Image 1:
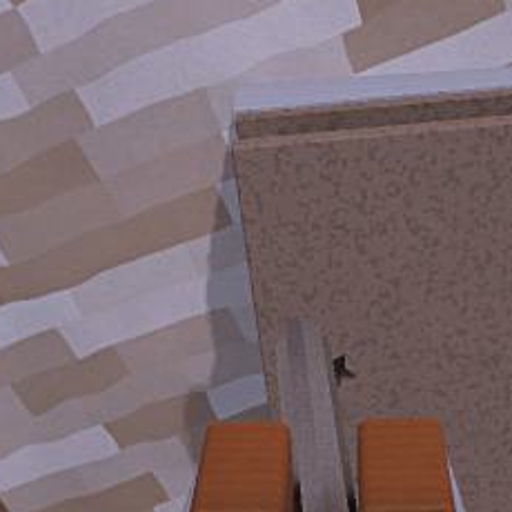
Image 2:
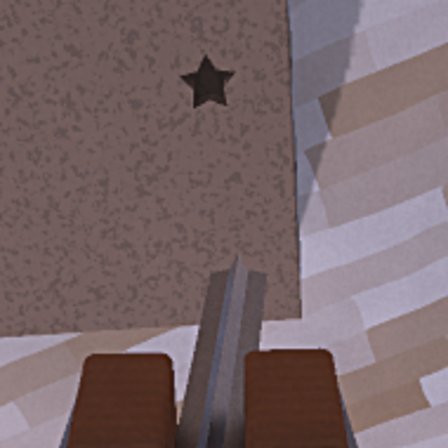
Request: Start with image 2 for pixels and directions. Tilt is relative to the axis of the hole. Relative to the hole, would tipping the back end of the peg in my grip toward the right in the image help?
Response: Yes
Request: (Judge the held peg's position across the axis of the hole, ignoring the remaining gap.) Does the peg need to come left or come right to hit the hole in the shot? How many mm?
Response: Left, 6.9 mm
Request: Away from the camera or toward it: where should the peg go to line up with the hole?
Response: Toward it
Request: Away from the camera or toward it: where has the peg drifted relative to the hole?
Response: Away from it
